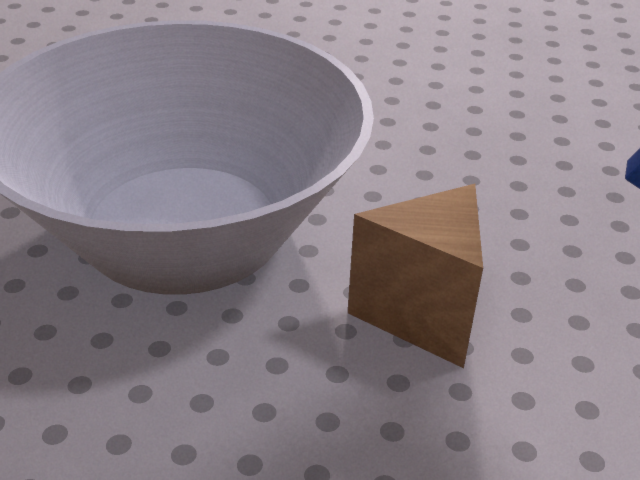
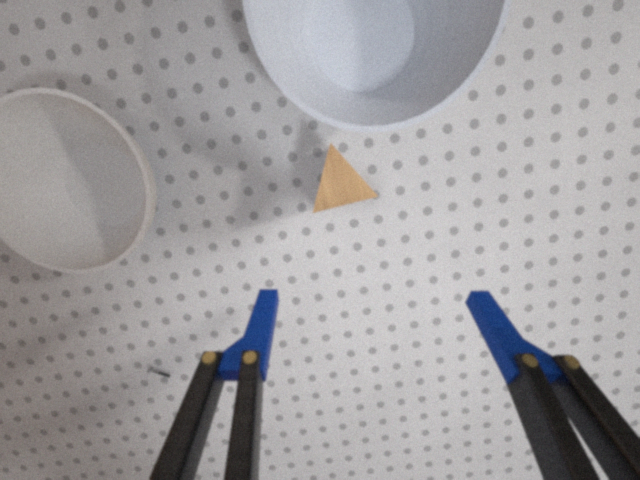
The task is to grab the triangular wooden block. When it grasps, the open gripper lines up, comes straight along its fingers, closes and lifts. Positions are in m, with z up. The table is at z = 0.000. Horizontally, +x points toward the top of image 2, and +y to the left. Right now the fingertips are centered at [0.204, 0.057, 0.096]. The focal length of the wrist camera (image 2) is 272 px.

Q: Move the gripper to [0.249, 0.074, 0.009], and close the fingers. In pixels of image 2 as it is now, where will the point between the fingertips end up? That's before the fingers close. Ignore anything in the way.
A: [331, 191]

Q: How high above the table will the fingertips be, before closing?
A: 0.009 m

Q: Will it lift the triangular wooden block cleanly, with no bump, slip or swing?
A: Yes.

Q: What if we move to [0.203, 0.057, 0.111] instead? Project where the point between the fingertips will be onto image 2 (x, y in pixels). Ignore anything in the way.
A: [378, 313]

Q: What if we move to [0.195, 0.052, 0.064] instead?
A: [369, 286]

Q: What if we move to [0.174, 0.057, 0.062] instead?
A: [361, 316]

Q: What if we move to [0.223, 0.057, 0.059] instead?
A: [363, 239]

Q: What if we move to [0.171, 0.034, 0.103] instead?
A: [419, 366]

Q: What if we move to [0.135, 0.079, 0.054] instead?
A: [324, 361]

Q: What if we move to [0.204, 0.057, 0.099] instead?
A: [373, 298]

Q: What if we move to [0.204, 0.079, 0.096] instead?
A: [327, 295]
